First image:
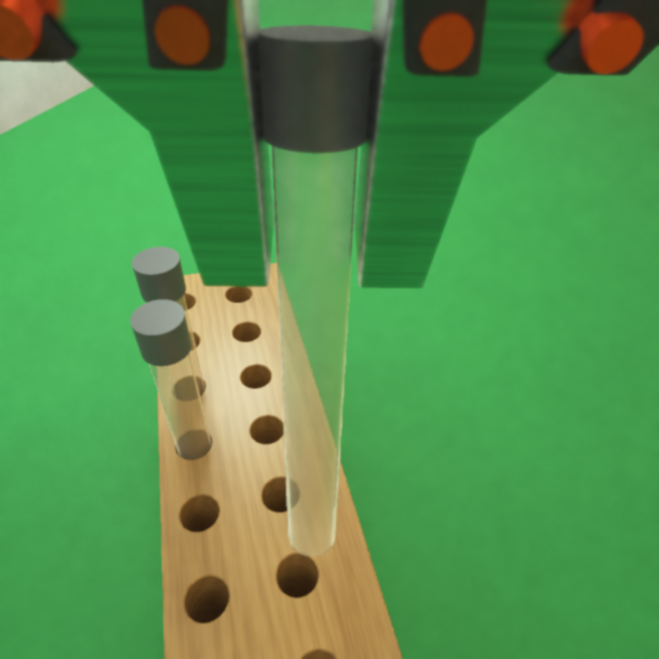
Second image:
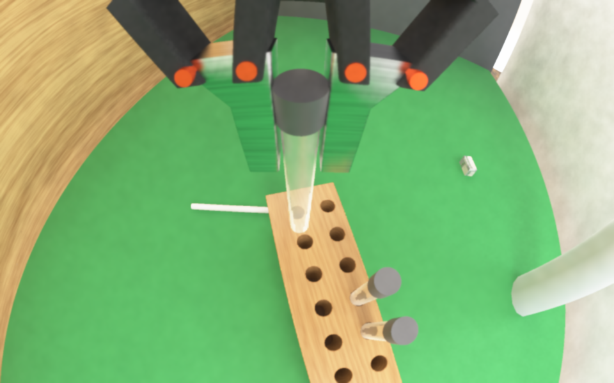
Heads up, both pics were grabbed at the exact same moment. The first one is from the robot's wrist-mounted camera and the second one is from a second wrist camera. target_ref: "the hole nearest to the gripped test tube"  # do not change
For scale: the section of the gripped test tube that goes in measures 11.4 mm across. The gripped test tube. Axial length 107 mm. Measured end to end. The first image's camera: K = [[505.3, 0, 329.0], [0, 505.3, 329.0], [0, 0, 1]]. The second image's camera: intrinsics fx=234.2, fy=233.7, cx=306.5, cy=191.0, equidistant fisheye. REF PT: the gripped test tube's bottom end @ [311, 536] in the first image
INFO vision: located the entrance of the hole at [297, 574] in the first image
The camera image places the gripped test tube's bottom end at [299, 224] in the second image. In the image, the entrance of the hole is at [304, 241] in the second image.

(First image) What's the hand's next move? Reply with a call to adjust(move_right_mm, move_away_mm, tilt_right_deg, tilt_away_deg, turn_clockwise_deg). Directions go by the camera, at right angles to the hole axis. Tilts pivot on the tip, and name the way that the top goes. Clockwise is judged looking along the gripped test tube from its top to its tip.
adjust(-4.0, 1.2, 0, -7, 0)
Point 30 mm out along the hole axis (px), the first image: [295, 527]
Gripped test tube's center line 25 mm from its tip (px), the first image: [312, 472]
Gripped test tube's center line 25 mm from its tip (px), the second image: [299, 210]
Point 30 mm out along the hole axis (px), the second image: [305, 224]
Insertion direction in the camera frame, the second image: [-0.03, 0.54, 0.84]
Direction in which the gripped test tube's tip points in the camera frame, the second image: [-0.03, 0.44, 0.90]
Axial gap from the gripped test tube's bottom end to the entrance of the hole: 27.5 mm
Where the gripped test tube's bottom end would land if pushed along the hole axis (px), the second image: [299, 240]
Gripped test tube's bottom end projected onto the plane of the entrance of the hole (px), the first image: [311, 578]
